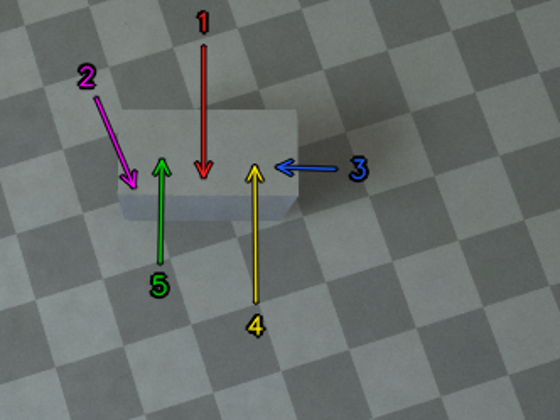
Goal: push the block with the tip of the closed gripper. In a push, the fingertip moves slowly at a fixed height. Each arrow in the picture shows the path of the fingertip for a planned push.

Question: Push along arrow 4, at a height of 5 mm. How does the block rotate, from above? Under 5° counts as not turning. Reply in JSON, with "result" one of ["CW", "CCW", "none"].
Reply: {"result": "CCW"}
